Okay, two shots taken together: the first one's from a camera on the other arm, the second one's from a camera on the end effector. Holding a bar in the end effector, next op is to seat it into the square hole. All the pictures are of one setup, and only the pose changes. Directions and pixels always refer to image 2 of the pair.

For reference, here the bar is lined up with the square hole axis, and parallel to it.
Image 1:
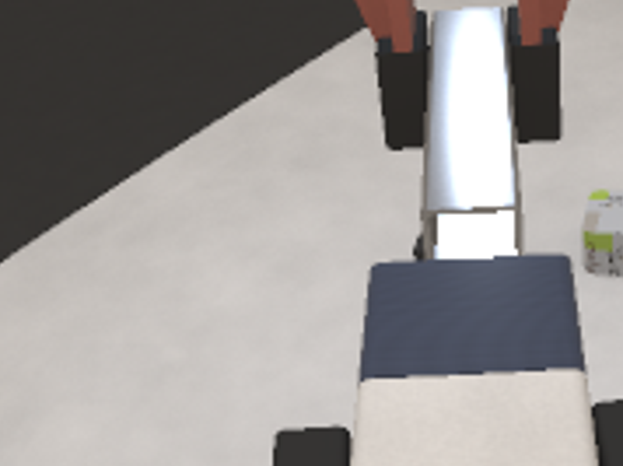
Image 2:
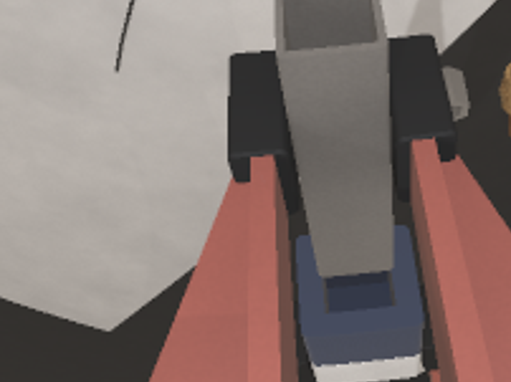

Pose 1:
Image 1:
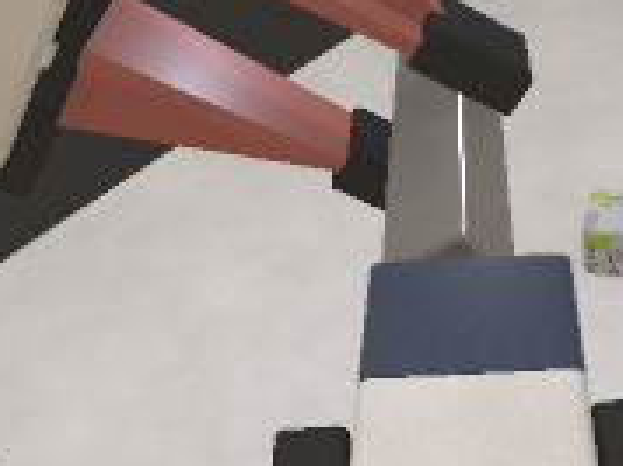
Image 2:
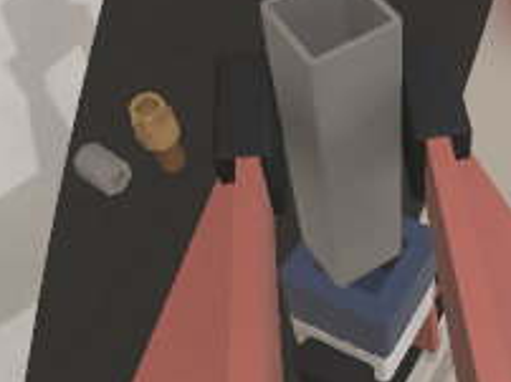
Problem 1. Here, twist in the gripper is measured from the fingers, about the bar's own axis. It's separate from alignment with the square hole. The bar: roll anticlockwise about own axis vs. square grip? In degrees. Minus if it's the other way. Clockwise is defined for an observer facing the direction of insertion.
+27
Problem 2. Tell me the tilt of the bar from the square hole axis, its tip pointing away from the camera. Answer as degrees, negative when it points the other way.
+1
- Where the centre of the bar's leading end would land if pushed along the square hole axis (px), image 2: [352, 266]

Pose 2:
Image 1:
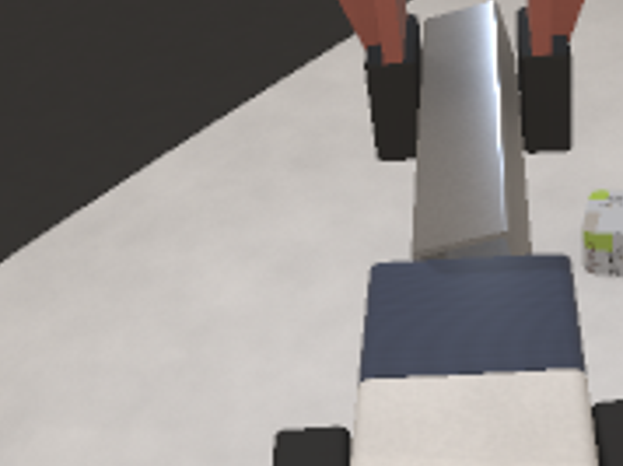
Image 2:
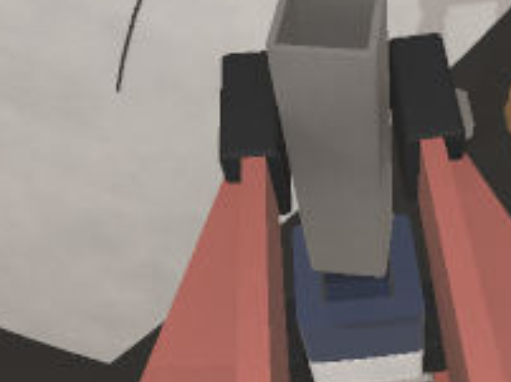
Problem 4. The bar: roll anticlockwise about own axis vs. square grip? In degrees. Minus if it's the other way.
-13
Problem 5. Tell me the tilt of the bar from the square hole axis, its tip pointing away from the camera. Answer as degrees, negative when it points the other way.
+3
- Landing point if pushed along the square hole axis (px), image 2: [355, 268]

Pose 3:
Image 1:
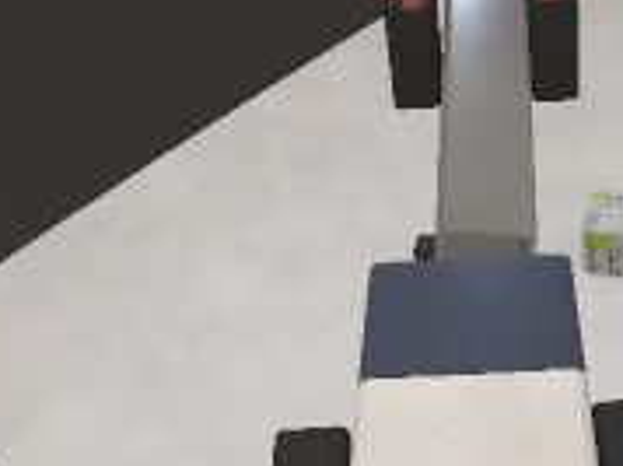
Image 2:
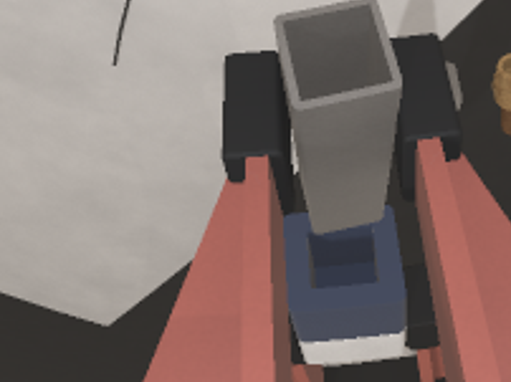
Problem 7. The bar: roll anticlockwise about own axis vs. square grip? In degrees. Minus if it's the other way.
+8
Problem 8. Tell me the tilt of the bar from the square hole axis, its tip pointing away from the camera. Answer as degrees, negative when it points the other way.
+15
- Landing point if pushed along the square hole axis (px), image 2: [346, 240]
